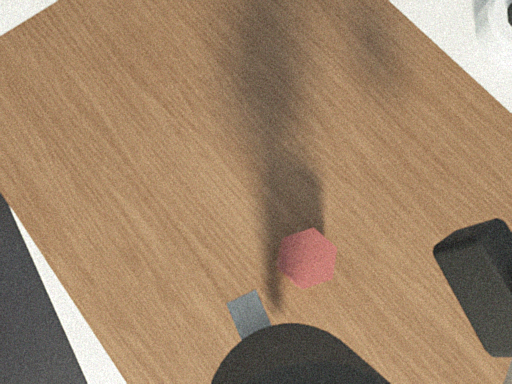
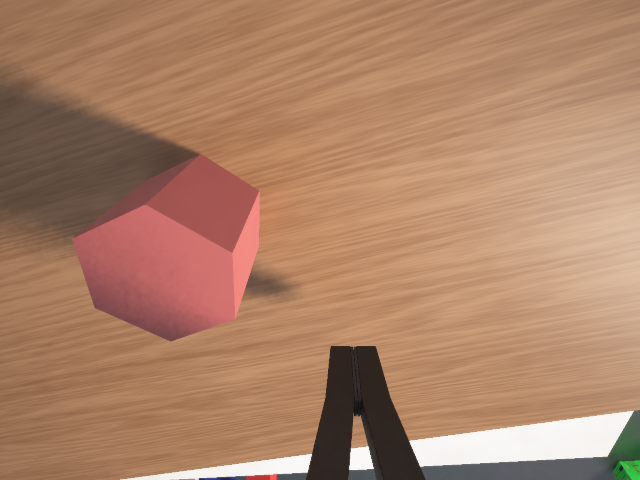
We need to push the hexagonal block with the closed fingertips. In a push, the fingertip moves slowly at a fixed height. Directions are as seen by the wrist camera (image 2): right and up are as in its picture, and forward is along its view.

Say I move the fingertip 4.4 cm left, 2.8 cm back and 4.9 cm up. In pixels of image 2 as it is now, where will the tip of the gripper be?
[216, 225]

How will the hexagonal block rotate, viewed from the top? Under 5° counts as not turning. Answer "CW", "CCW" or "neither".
CCW

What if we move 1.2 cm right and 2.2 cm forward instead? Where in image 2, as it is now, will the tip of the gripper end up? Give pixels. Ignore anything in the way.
[375, 337]

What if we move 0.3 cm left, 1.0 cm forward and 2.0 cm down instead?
[344, 393]

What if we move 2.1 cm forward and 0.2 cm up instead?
[348, 332]

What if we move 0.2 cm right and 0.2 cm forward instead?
[357, 352]
